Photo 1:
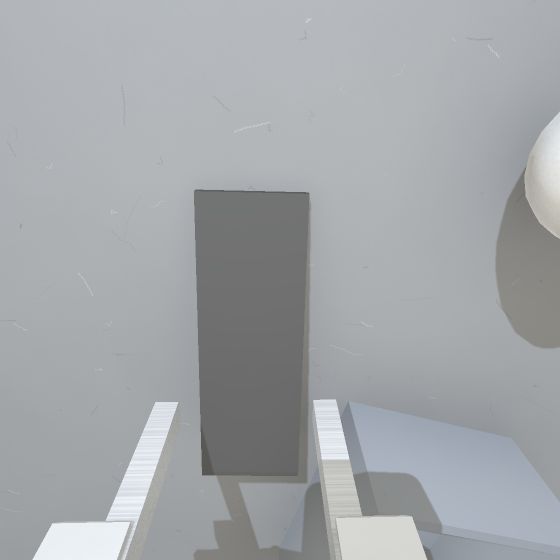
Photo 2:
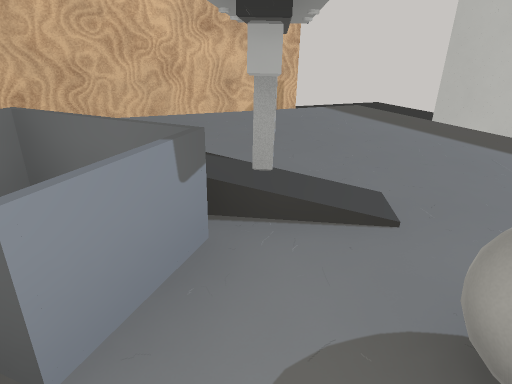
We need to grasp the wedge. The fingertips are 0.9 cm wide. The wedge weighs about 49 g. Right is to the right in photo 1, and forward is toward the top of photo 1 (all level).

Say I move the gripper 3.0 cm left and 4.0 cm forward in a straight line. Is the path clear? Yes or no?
Yes
